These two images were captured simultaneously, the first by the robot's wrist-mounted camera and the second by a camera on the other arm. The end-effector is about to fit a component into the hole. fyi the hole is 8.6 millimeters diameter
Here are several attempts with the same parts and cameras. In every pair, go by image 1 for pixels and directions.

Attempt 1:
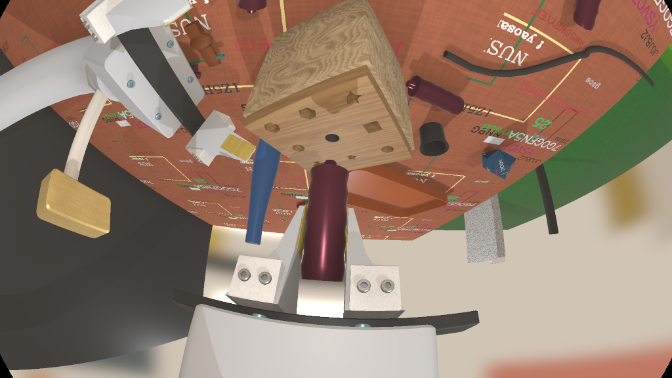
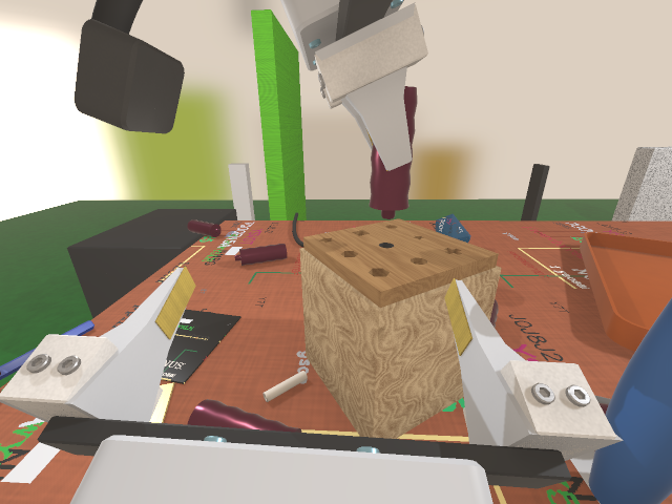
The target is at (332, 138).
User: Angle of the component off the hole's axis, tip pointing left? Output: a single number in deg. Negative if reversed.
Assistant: 0
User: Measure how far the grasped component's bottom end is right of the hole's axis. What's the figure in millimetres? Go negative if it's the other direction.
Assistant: 0
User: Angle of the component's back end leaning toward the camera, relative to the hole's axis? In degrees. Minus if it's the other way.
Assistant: 0
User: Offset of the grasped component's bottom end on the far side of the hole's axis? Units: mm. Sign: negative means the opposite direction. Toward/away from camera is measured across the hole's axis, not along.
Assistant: 0

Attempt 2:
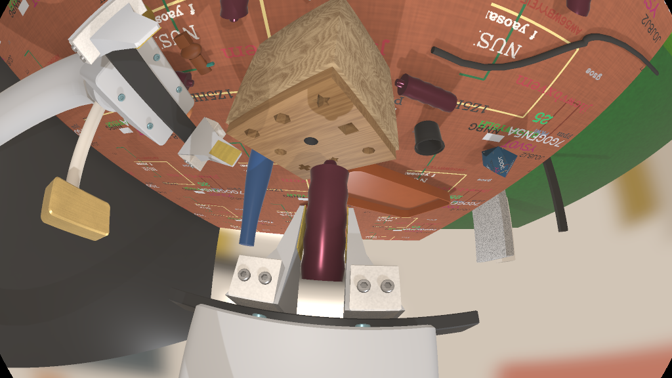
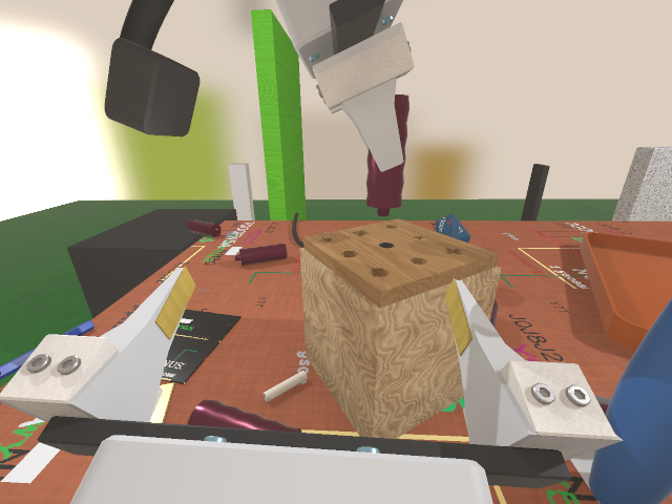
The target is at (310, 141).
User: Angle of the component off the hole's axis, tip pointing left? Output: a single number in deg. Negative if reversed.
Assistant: 0
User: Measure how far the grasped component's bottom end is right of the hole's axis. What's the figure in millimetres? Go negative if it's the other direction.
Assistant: 12
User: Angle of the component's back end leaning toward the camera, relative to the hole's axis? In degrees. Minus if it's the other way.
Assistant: 0
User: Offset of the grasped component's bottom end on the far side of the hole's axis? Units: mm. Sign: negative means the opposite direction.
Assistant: -3

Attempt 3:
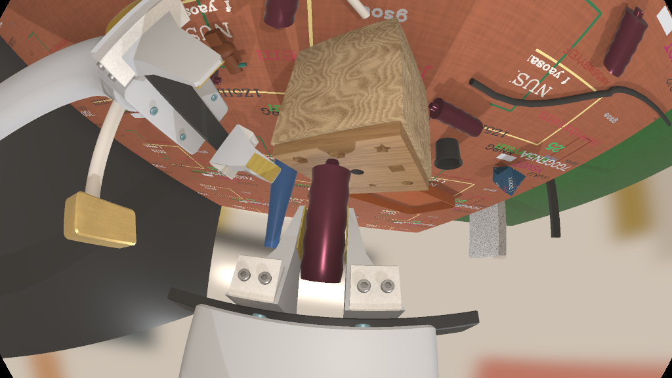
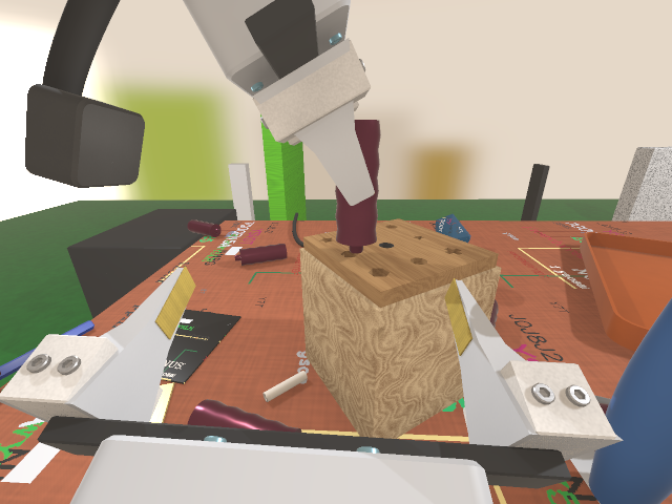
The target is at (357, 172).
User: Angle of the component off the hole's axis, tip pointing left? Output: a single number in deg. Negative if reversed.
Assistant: 2
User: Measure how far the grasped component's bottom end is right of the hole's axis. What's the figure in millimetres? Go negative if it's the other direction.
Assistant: -15
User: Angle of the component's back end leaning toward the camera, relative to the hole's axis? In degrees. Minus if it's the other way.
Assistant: 0
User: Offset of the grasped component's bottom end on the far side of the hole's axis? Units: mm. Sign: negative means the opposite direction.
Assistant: -18
